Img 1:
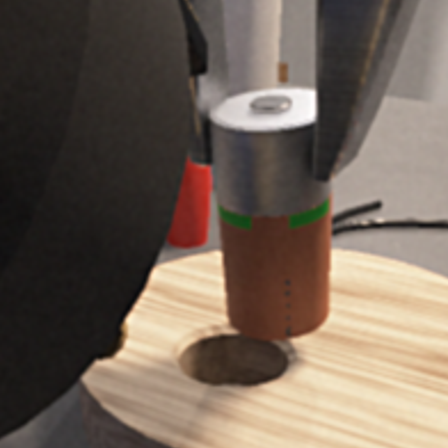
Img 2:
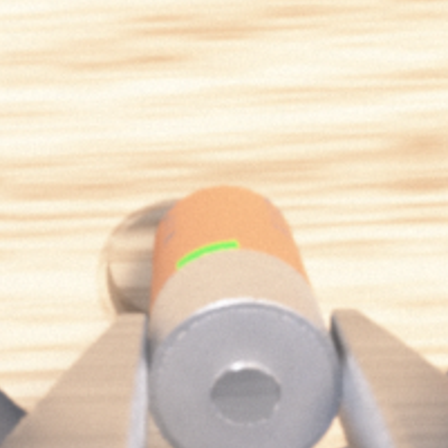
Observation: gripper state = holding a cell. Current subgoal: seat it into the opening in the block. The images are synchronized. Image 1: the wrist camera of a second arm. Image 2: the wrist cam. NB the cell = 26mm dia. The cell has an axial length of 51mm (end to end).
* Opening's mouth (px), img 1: (233, 353)
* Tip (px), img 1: (277, 312)
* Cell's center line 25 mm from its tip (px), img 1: (274, 220)
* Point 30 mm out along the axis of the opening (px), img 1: (236, 242)
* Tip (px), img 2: (223, 252)
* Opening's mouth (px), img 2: (179, 280)
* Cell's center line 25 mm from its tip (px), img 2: (232, 310)
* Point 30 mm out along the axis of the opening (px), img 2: (186, 333)
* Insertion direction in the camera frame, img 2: [-0.03, -0.16, 0.99]
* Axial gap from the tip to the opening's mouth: 10.2 mm
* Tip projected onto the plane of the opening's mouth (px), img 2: (219, 238)
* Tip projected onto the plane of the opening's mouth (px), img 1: (275, 348)
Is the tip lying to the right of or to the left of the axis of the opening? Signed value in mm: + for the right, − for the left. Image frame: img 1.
10.8
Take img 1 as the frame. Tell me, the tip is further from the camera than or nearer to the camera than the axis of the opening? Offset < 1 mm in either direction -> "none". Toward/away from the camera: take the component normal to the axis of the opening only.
Further
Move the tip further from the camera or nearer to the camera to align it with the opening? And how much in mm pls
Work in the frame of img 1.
3.5 mm nearer
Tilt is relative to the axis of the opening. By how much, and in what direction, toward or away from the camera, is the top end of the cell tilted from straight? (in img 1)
5° toward the camera
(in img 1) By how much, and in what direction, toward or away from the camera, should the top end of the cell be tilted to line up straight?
5° away from the camera
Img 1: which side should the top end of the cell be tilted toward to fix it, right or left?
right
